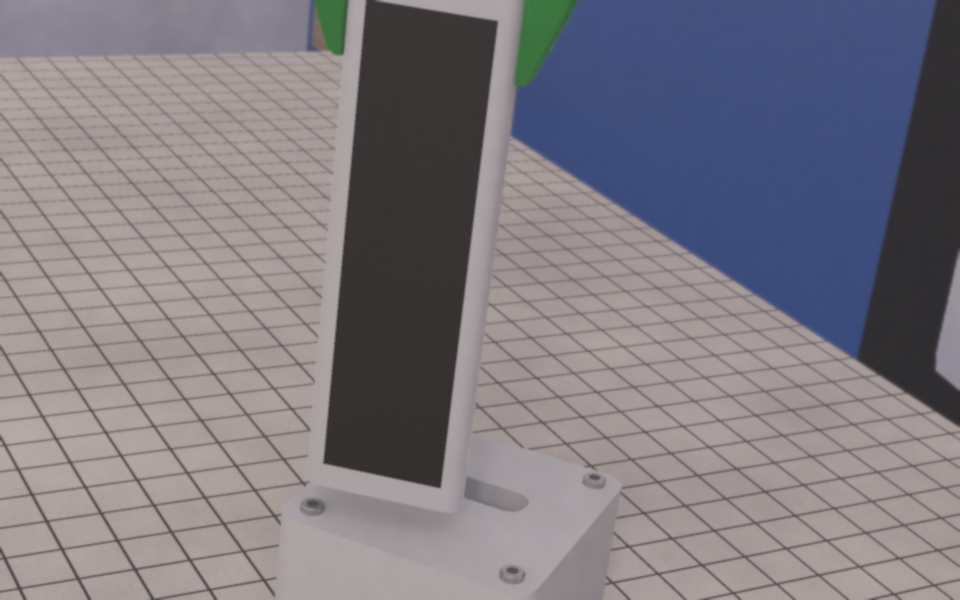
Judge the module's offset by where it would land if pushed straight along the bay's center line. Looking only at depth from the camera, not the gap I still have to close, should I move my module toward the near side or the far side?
Toward the far side.
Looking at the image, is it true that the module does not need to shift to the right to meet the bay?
No
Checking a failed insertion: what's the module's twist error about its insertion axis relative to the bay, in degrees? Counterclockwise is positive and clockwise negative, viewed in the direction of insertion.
12°
